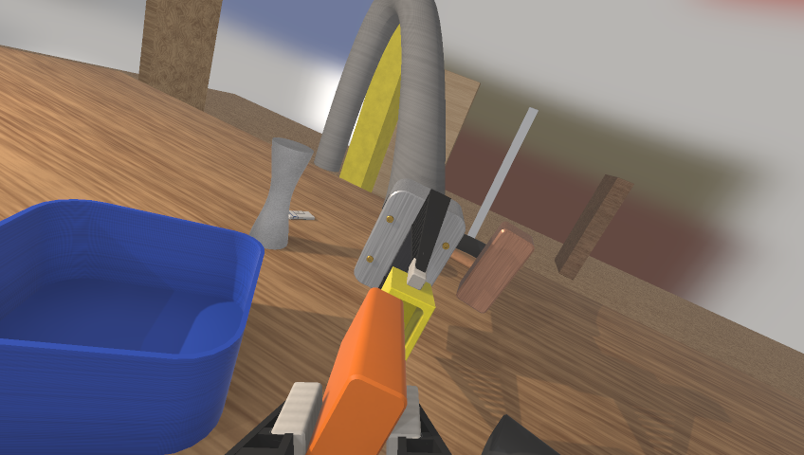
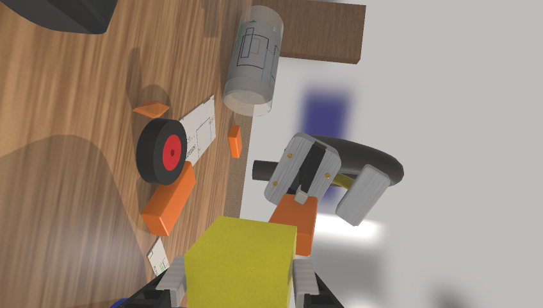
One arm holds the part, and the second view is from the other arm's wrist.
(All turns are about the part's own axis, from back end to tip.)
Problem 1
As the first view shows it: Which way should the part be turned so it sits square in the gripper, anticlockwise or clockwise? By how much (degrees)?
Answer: anticlockwise, 26 deg
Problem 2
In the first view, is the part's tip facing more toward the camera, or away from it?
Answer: away
